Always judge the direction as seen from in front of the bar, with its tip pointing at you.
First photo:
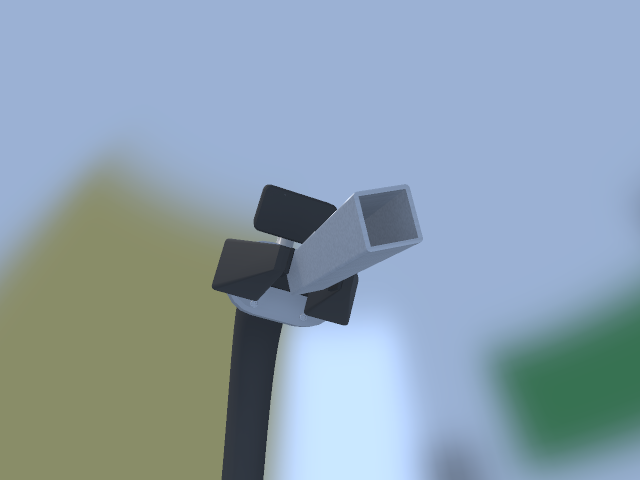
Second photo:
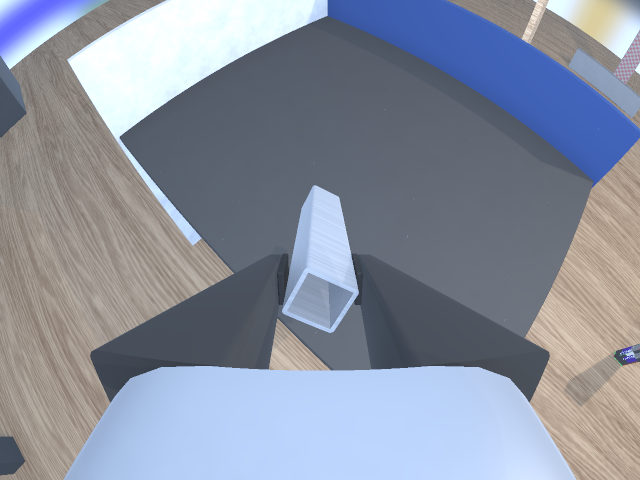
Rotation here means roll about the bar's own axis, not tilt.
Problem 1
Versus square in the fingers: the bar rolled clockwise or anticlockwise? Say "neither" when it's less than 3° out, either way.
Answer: Anticlockwise
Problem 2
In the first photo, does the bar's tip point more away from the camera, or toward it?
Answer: Toward
